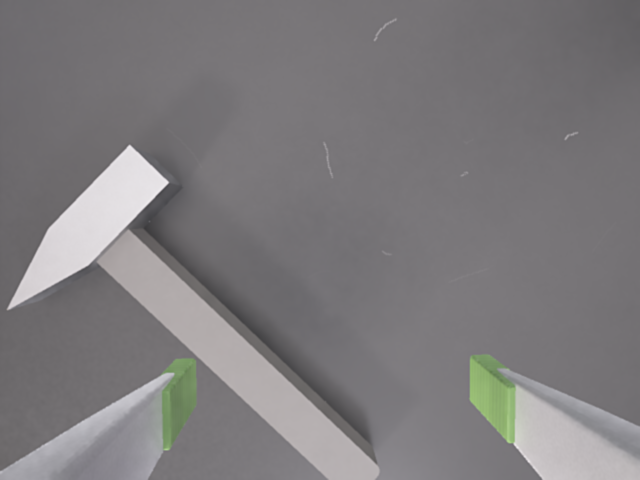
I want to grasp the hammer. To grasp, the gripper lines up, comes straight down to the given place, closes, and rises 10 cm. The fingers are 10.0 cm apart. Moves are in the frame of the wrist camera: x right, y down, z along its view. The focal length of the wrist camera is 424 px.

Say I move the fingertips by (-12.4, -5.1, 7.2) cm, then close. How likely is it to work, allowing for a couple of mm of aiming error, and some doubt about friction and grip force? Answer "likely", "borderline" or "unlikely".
borderline

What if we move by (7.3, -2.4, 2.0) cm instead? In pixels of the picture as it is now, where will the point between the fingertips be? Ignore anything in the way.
(509, 305)

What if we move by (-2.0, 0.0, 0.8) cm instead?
(282, 372)
